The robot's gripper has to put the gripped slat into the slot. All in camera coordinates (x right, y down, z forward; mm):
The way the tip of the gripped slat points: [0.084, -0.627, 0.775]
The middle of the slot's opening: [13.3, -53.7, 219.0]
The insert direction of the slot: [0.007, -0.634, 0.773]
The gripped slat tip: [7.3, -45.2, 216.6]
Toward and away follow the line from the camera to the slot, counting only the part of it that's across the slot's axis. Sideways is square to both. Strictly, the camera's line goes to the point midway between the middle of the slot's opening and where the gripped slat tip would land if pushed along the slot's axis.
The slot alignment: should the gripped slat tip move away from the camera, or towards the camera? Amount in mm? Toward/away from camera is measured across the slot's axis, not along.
4.5 mm towards
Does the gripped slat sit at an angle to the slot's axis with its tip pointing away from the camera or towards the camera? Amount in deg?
1 degree away
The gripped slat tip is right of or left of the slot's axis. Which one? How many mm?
6.5 mm left
